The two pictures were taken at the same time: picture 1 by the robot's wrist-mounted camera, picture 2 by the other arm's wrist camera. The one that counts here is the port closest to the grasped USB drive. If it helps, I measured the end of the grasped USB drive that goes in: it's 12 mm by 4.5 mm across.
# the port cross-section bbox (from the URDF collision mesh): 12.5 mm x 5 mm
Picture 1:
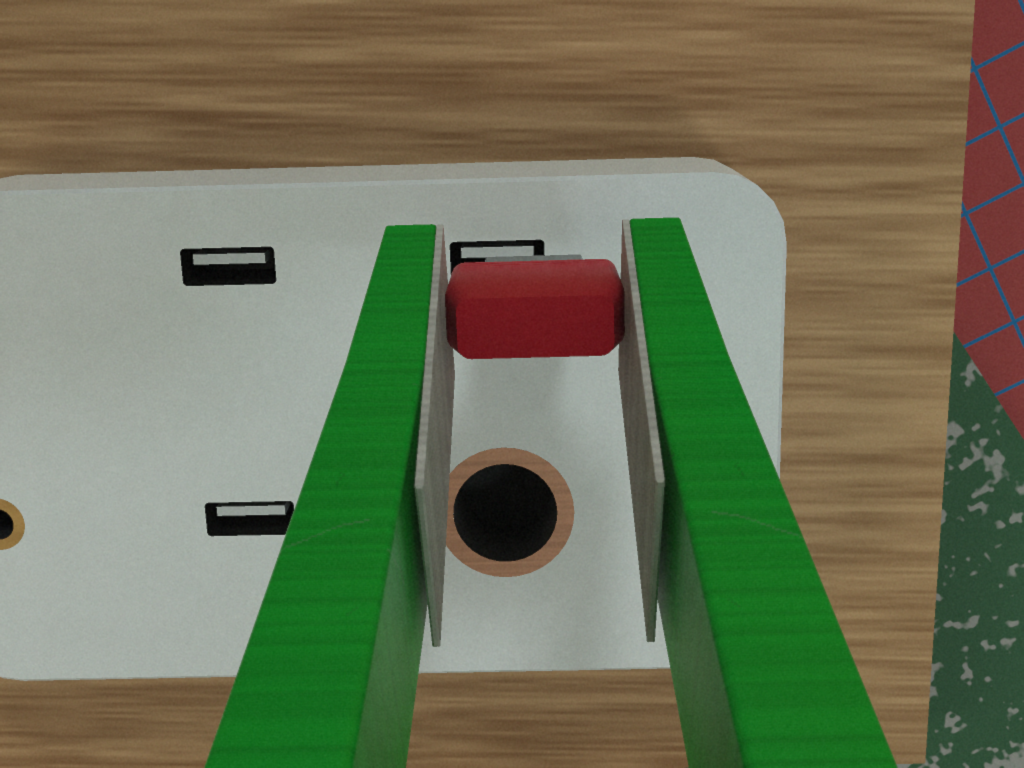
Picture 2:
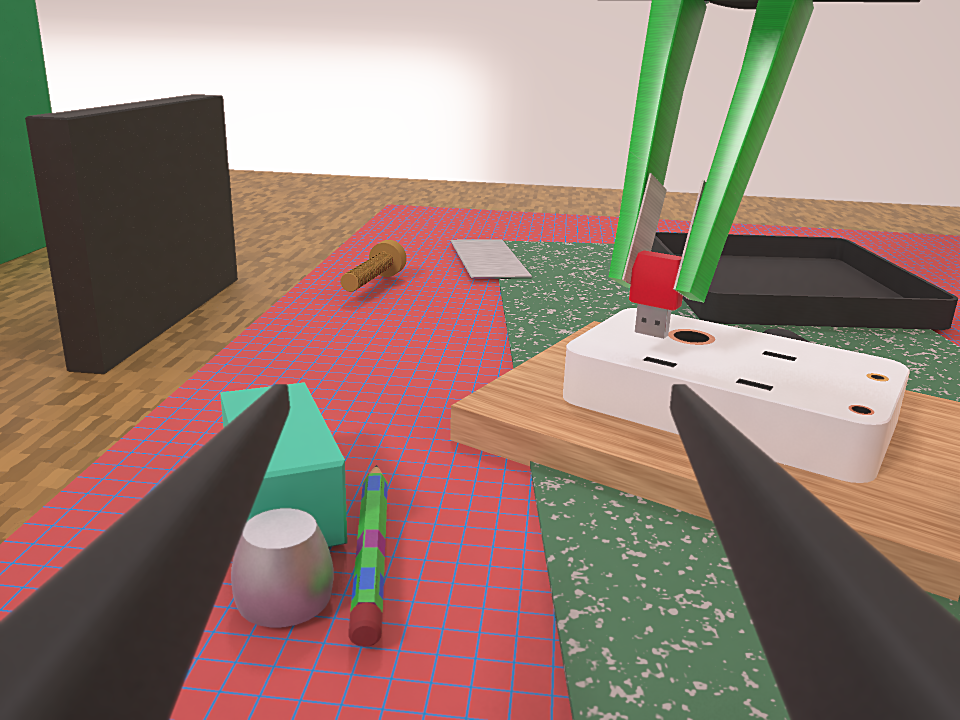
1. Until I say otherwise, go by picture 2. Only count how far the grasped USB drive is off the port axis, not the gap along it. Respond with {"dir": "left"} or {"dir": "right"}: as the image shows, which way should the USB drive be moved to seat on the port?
{"dir": "right"}
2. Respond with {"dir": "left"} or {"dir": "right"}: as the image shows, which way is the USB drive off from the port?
{"dir": "left"}
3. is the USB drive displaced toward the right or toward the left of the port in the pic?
toward the left
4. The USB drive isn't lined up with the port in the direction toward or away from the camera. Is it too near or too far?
Too far
